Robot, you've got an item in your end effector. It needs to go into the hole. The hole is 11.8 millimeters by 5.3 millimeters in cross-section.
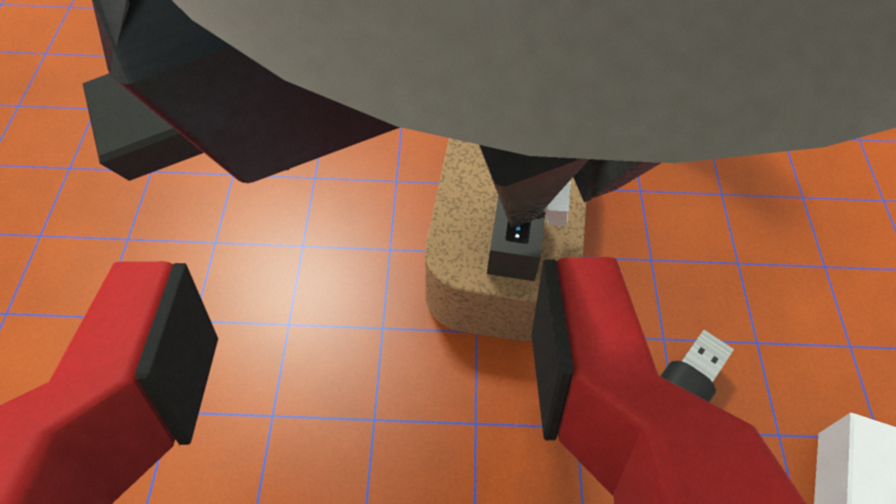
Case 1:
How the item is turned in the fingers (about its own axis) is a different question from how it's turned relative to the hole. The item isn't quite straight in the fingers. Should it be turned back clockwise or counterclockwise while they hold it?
It should be turned back counterclockwise, 25 degrees.
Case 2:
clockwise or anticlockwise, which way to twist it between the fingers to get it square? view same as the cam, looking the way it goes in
anticlockwise
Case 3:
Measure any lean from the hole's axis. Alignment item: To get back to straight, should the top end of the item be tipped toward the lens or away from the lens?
The top end should be tipped 28° away from the lens.
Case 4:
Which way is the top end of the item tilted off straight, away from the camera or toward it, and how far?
Toward the camera, 28 degrees
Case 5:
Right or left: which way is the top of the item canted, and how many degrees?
Left, 4 degrees
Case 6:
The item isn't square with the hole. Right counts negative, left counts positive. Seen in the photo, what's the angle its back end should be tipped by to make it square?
-4°
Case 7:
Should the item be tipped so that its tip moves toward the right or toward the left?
Its tip should move toward the left.
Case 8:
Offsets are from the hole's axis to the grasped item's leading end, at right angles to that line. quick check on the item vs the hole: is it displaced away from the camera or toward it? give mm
away from the camera, 5.8 mm
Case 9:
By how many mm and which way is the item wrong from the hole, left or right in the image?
7.6 mm right
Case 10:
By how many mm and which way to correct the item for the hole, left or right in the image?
7.6 mm left
